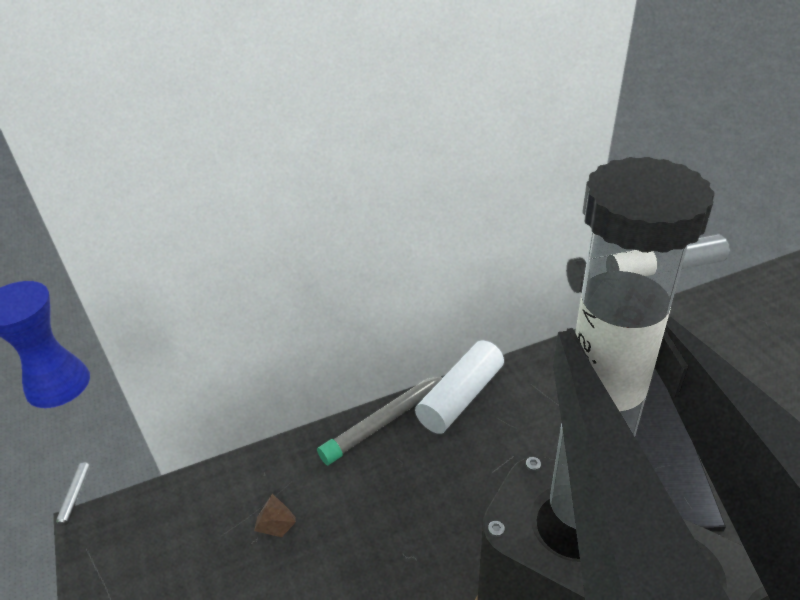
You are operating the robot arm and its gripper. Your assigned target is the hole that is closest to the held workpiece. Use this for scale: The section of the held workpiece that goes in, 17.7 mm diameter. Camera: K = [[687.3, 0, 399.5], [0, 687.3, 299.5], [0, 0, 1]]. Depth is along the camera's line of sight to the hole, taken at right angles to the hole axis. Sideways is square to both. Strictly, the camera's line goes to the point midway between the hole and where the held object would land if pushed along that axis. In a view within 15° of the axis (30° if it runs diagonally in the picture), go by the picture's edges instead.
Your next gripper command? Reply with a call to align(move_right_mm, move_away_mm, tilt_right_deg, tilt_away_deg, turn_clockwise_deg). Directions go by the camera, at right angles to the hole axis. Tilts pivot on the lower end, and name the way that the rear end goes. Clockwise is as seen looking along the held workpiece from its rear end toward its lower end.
align(-1.0, 0.3, 1, 0, 0)
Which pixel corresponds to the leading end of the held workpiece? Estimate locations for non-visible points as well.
(581, 503)
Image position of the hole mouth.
(573, 521)
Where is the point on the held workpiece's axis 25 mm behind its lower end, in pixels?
(593, 449)
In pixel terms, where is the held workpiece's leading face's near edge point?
(575, 527)
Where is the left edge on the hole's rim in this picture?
(538, 510)
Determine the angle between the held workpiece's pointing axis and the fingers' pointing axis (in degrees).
90
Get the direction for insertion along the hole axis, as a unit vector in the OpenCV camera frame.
[0.04, 0.75, 0.66]
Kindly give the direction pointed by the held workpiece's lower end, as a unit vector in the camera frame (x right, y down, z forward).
[0.06, 0.75, 0.66]
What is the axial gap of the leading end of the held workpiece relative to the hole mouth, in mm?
10
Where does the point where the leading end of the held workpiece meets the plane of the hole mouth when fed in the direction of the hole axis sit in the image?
(576, 523)
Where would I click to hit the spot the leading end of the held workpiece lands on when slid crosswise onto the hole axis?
(578, 501)
